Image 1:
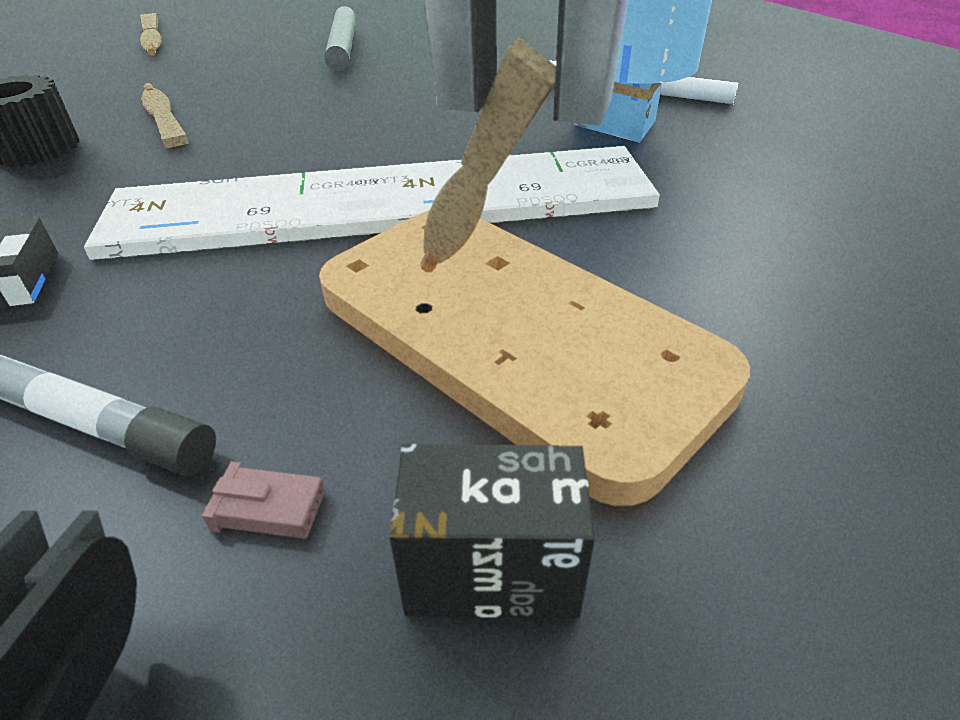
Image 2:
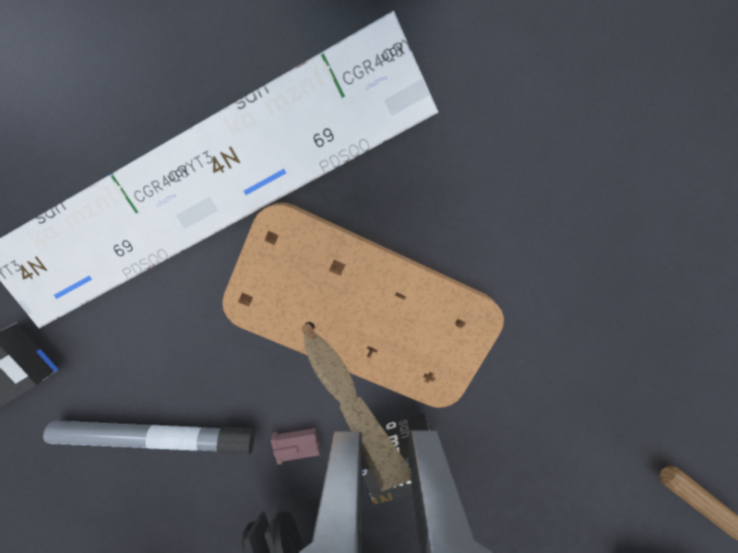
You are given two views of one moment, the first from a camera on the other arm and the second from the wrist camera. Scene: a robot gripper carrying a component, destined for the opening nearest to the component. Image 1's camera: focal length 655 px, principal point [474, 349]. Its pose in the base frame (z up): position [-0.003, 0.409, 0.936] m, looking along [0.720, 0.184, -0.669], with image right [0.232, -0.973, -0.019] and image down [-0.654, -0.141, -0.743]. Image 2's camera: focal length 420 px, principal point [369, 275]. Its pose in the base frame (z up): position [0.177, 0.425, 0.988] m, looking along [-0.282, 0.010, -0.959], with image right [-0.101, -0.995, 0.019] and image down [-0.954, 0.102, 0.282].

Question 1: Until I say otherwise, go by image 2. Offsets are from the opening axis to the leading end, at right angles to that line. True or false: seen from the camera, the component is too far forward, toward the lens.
True

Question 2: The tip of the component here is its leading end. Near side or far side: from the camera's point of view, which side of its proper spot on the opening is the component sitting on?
Near side

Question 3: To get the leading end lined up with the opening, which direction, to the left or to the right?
Right

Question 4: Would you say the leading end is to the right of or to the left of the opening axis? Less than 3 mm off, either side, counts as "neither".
neither

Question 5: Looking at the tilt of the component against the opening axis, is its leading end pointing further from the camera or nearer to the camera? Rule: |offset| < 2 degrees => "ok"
Nearer

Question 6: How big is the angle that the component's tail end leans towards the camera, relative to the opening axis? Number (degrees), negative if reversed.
-8

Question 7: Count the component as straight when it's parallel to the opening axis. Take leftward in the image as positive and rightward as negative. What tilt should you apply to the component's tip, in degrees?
-30°

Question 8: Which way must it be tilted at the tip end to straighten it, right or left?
right

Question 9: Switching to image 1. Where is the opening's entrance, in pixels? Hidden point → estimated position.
[424, 308]

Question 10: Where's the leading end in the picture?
[427, 266]

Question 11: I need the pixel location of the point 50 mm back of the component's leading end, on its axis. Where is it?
[501, 125]

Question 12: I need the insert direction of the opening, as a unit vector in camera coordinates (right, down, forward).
[0.02, 0.74, 0.67]

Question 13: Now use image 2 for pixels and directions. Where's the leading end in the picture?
[305, 327]

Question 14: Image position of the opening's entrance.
[309, 326]

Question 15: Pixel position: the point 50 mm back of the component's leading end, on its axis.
[369, 435]

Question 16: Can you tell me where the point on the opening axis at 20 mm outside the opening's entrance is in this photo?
[302, 350]

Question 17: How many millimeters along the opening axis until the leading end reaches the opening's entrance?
9.7 mm

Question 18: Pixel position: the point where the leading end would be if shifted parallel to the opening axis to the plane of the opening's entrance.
[309, 317]

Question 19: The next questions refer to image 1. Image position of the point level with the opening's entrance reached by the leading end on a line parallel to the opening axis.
[430, 298]
